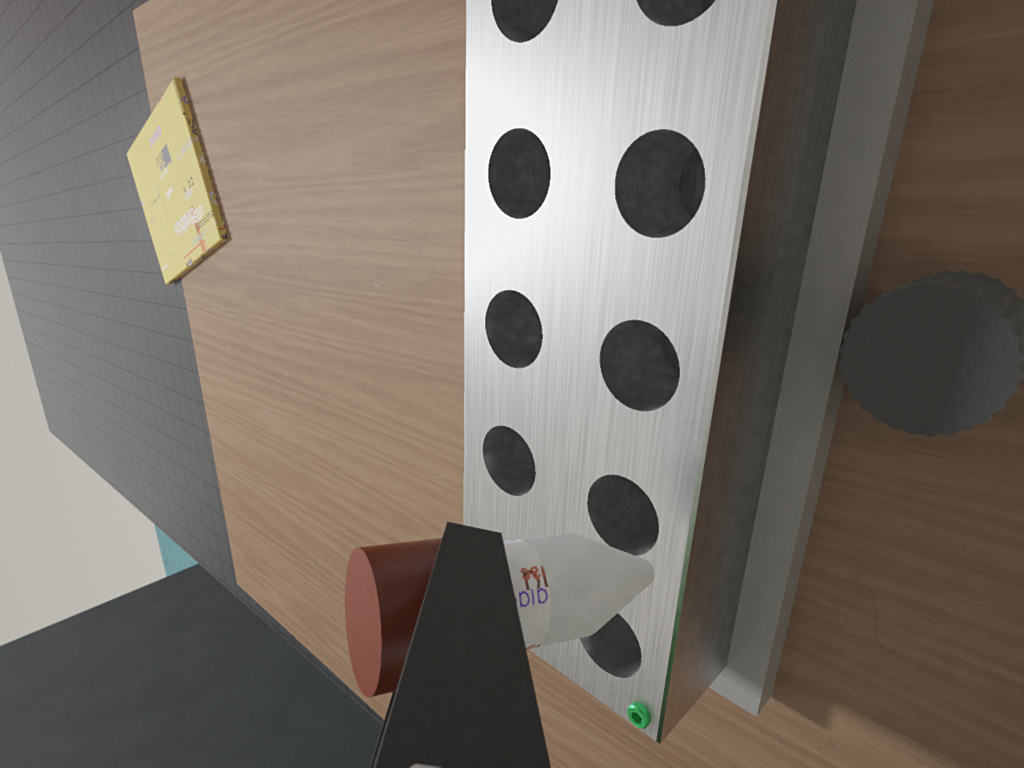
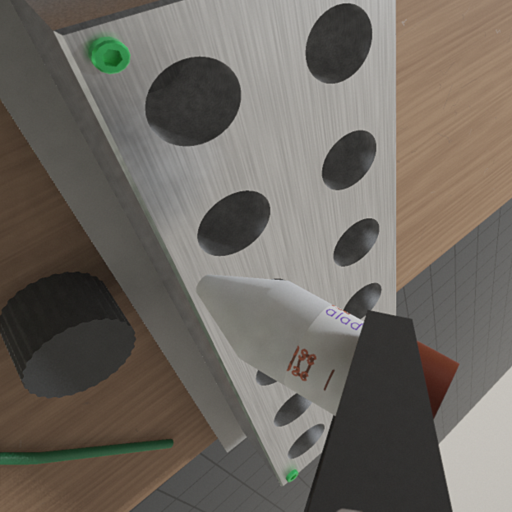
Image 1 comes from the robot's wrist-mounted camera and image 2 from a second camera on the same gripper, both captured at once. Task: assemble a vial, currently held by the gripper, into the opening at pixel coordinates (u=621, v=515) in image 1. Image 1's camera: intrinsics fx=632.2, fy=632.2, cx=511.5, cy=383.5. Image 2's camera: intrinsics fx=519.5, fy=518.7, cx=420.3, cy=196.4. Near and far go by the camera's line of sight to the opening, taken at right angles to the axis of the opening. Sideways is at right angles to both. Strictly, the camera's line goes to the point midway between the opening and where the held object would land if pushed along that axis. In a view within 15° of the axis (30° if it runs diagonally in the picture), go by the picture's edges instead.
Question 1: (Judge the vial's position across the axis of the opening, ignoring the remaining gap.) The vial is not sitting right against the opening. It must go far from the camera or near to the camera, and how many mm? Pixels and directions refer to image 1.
Far from the camera, by 7.5 mm.
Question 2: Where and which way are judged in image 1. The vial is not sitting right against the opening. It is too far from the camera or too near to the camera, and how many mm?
Too near to the camera, by 7.5 mm.
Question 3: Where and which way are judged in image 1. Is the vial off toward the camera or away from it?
toward
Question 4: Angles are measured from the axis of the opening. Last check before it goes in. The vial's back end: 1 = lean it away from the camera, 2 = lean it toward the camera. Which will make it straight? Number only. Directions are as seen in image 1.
2
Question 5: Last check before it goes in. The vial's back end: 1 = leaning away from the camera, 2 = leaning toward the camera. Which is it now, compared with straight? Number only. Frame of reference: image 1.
1
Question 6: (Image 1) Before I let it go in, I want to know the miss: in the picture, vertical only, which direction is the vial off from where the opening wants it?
Down
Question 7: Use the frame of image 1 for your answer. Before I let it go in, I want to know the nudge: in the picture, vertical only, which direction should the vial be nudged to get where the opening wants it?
Up
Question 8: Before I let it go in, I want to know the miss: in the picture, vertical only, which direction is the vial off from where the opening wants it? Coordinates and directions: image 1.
Down
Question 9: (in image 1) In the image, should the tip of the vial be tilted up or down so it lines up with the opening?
up
